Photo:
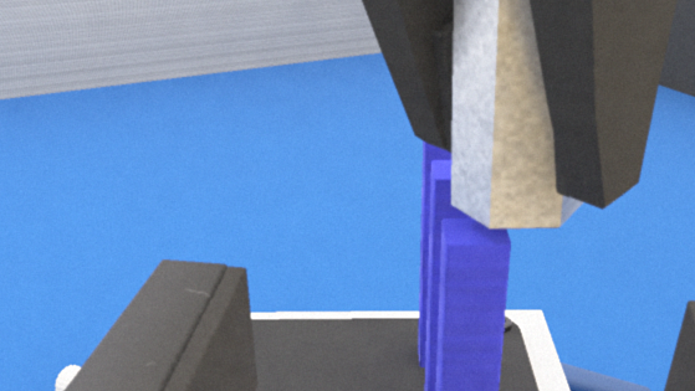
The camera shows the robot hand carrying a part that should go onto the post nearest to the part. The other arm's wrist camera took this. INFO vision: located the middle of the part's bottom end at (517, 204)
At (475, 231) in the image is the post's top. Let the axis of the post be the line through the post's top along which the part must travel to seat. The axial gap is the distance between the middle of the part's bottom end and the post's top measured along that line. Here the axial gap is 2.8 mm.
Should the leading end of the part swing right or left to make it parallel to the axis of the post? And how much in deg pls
Left, 1.5 degrees
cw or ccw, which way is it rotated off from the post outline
cw
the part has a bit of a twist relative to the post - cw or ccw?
cw
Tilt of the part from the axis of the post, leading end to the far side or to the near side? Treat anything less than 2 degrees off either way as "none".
none
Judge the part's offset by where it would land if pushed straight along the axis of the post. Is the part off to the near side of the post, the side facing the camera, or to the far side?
far
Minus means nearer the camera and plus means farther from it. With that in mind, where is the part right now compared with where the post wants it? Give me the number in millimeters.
+4.4 mm
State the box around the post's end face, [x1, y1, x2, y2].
[441, 218, 512, 245]
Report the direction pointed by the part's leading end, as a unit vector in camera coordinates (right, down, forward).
[0.02, 0.86, 0.51]
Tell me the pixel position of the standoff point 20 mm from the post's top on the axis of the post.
(483, 99)
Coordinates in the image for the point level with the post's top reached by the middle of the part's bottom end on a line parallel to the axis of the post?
(515, 221)
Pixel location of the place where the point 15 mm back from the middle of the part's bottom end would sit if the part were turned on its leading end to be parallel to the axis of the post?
(525, 107)
